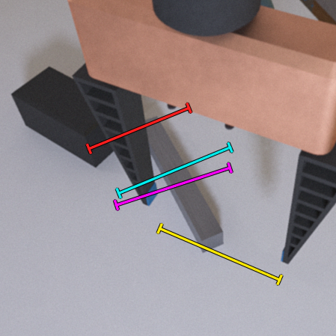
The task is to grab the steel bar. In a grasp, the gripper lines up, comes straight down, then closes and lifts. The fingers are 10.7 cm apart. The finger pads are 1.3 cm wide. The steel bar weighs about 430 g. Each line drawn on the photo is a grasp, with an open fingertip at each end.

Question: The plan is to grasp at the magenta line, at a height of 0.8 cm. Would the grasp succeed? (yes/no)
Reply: yes
